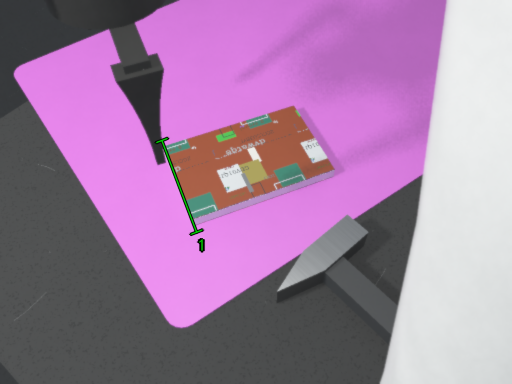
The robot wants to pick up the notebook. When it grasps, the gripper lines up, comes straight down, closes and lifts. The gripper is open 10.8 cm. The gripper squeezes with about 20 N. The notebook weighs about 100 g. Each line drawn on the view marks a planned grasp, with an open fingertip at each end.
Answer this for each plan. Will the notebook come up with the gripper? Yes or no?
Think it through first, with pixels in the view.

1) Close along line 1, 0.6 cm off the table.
Open fingertips: (161, 140) and (196, 232)
Way in: clear.
The fingers overlap it by 0.6 cm from their tips.
Width at the pads: 8.5 cm
Once gripped, the pads press on it head-on.
Weight: about 100 g
Center of mass: (247, 161), 6.6 cm horizontally from the middle of where it's gripped
The pads can hold that.
Answer: Yes
